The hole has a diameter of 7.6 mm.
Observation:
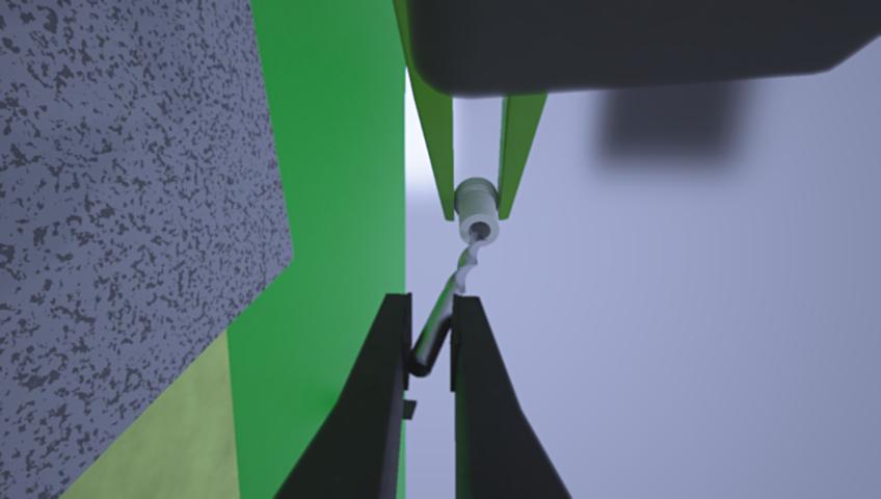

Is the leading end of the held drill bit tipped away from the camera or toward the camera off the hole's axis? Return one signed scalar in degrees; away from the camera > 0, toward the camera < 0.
9

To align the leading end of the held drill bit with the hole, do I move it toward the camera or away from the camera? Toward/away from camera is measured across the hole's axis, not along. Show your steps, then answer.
Leading end at (479, 237), hole at (479, 231)
Gap along the axis ≈ 1.7 mm
Pushed straight in, it lands at (479, 234)
Its miss has a component of 3.3 px away from the camera
Scale that way ≈ 2.45 px/mm
Offset = 3.3 / 2.45 = 1.3 mm
Answer: toward

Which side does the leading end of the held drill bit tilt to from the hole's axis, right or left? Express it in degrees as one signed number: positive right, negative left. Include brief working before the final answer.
Leading end at (479, 237)
50 mm back along its center line: (434, 332)
If it were straight, that would be at (493, 355)
The difference has a component of 55.0 px left
At about 4.17 px/mm, that's 55.0 / 4.17 = 13.2 mm
Its tail end leans asin(13.2 / 50) = 15° that way, so its leading end points right
Answer: 15

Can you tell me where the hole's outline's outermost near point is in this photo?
(478, 221)

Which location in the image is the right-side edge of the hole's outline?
(490, 229)

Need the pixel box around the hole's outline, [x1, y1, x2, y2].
[468, 221, 490, 240]

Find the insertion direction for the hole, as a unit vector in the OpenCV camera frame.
[0.02, -0.60, 0.80]

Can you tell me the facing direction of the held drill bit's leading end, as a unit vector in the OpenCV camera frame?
[0.30, -0.48, 0.82]
